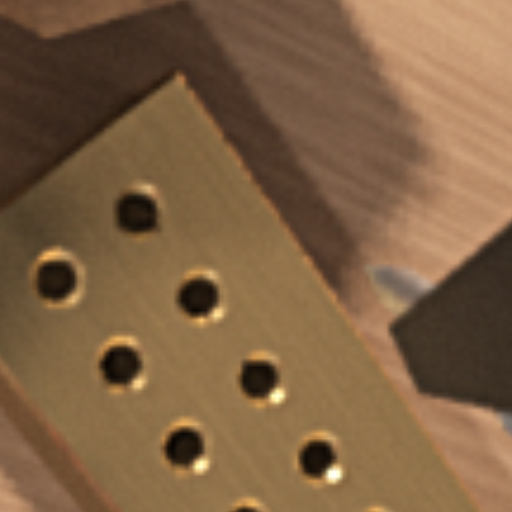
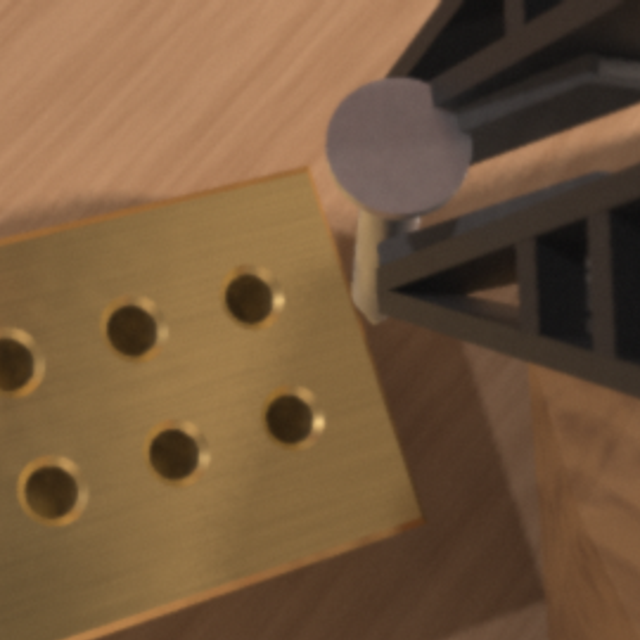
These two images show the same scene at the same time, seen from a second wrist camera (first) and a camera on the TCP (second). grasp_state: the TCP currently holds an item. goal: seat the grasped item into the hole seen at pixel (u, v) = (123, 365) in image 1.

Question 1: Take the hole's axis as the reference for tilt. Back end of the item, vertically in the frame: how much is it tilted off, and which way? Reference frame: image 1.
21°, down
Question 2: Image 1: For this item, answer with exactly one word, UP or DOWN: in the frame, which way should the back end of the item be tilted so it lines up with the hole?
UP
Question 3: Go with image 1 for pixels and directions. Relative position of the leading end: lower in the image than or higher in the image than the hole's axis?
Higher
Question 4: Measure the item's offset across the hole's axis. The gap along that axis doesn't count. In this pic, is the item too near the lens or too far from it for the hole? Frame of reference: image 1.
Too far
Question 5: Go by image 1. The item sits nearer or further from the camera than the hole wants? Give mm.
Further, 8 mm.
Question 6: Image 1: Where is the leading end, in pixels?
[368, 268]
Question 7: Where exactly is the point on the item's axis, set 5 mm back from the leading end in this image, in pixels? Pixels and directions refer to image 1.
[390, 283]
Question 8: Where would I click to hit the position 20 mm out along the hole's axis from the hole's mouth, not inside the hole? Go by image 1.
[178, 365]
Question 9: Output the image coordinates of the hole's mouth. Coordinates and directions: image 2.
[134, 329]
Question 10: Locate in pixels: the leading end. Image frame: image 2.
[375, 320]
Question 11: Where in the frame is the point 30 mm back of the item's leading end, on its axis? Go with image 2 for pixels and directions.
[395, 170]
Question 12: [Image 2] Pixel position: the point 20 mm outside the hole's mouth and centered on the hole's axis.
[183, 287]
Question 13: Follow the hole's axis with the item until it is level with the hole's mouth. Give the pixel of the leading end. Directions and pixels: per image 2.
[196, 422]
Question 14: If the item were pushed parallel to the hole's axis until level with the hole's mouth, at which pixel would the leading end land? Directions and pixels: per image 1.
[173, 289]
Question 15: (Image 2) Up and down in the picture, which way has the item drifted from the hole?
Down
